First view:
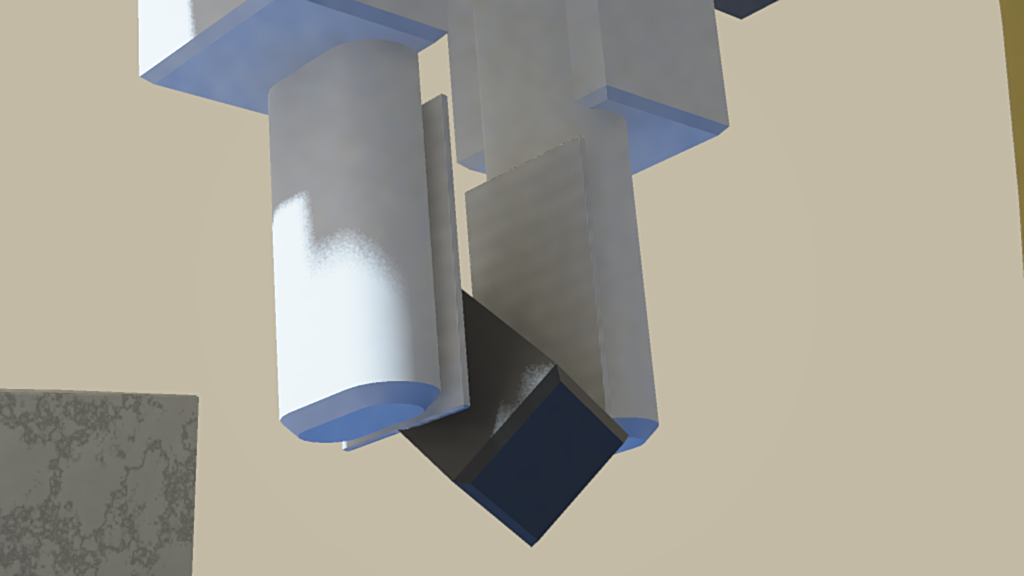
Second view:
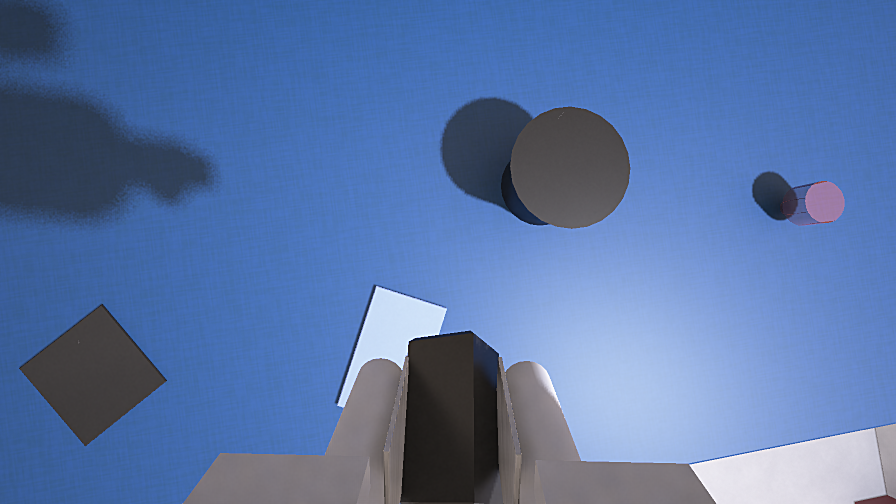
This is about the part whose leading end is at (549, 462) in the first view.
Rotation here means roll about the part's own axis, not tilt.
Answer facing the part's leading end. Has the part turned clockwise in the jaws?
yes
